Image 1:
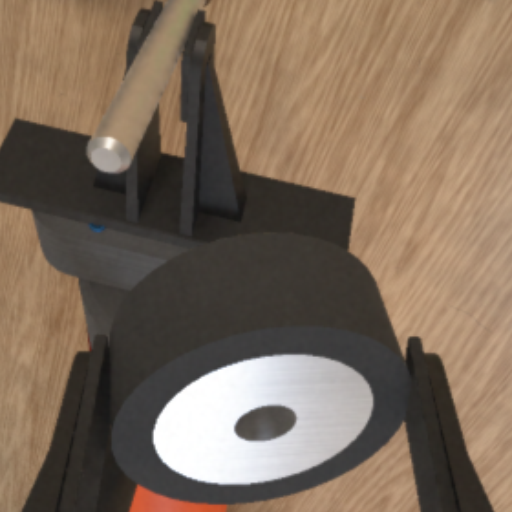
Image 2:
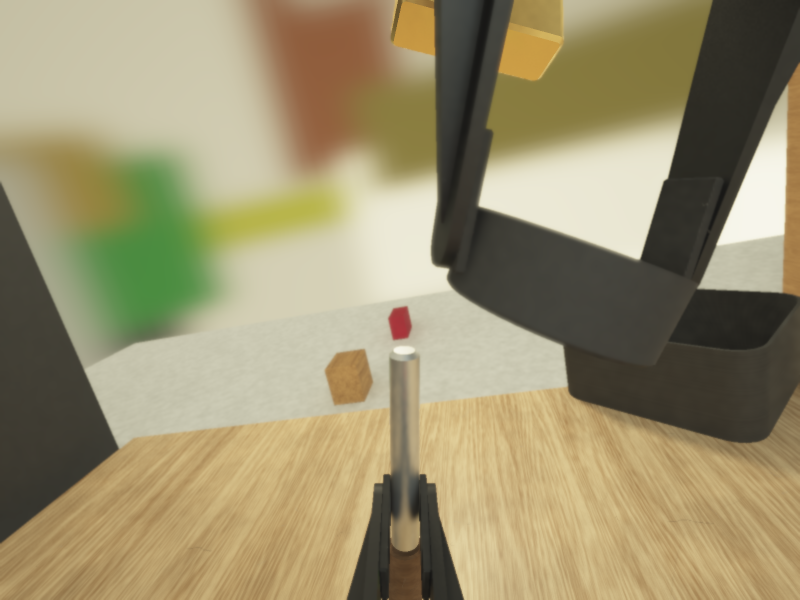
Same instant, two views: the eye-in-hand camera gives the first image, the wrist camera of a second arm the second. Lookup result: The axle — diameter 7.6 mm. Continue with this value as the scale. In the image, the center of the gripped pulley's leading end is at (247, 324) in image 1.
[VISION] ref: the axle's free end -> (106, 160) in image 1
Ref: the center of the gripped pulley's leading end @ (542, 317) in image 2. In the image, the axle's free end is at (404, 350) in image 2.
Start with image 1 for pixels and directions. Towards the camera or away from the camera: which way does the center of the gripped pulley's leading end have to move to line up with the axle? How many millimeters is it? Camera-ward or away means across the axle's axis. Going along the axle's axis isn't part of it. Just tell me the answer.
Towards, 10.2 mm
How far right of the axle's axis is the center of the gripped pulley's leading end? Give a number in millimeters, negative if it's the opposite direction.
29.7
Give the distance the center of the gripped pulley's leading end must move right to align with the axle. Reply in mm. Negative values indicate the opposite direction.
-29.7
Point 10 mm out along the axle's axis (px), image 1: (83, 203)
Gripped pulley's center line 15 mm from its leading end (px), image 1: (264, 417)
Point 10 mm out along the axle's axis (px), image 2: (404, 310)
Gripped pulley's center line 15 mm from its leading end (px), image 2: (574, 246)
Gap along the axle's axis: 12.7 mm
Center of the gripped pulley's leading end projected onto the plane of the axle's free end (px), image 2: (537, 374)
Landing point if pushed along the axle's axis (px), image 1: (260, 260)
